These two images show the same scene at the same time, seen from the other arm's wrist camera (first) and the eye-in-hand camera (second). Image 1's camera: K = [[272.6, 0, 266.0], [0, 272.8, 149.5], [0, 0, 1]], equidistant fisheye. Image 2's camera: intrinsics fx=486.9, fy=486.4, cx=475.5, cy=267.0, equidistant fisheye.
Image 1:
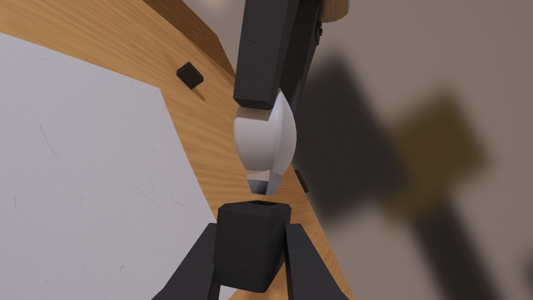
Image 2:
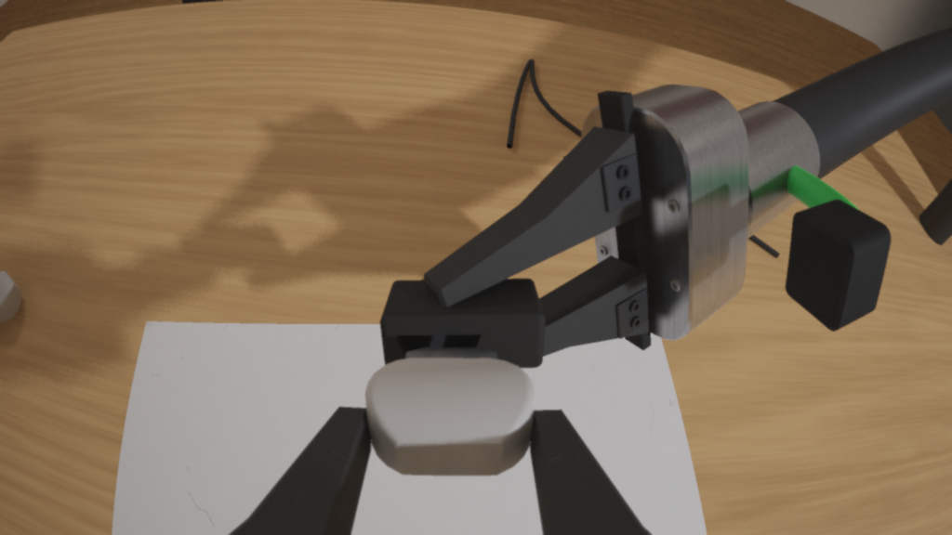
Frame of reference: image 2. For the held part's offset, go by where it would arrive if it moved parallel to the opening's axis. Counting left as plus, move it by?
4 mm
